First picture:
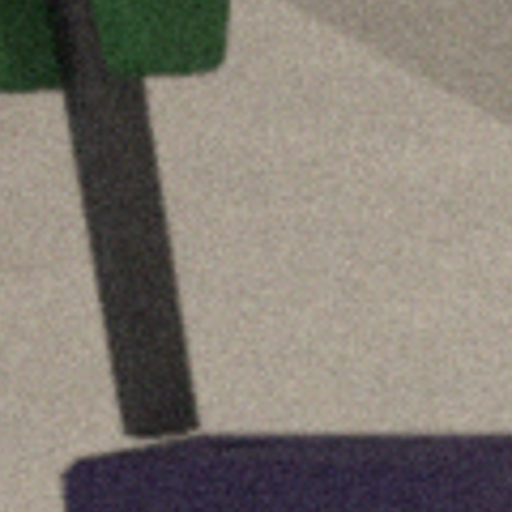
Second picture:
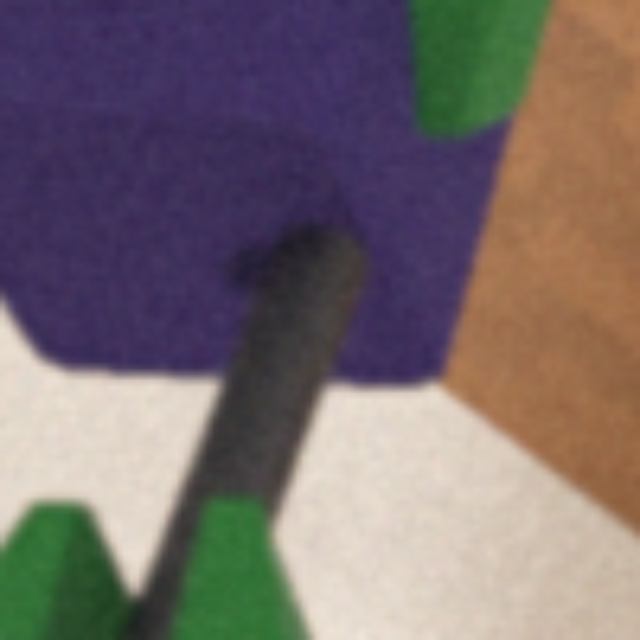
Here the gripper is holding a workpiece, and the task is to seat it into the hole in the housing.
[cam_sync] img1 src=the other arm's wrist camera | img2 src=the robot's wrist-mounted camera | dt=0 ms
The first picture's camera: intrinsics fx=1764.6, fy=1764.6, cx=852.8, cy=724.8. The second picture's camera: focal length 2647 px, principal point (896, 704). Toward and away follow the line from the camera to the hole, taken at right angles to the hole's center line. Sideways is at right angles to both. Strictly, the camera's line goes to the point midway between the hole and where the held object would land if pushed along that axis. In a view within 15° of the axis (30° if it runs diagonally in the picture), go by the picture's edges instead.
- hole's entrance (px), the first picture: (242, 443)
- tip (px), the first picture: (162, 431)
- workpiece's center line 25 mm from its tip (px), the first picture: (100, 65)
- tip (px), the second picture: (321, 257)
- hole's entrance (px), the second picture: (279, 282)
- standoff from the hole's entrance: 1 mm
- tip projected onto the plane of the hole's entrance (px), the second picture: (327, 241)
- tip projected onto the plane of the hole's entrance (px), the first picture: (163, 447)
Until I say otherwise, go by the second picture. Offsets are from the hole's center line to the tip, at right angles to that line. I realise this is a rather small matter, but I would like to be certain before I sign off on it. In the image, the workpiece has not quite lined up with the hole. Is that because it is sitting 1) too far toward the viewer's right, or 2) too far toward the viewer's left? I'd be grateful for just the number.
1
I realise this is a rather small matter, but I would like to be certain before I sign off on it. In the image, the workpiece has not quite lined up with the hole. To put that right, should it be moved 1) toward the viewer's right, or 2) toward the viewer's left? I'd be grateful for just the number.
2
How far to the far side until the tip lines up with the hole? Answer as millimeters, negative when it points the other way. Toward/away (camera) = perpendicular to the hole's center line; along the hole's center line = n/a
+6
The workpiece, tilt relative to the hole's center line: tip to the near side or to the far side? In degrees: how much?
far side, 7 degrees
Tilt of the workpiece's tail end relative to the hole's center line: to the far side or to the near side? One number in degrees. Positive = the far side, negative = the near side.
-7
